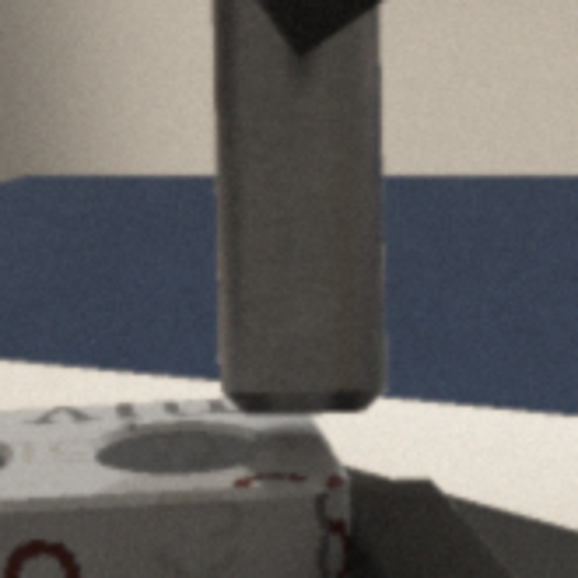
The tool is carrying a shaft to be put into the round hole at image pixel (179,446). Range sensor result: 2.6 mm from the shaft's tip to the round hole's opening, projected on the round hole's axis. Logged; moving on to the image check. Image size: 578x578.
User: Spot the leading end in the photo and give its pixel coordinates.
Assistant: (303, 412)
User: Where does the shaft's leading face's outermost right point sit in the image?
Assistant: (364, 411)
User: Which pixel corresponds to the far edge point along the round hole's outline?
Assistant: (181, 423)
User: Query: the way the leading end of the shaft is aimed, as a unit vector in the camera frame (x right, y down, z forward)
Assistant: [0.02, 1.00, 0.01]
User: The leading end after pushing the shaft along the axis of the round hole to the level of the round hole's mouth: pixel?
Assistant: (304, 440)
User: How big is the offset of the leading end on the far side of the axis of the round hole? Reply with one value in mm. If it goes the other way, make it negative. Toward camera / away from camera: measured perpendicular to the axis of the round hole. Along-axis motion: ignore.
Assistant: 1.0
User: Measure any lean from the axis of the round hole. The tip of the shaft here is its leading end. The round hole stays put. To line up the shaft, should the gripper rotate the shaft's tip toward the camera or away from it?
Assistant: Rotate the tip 13° away from the camera.
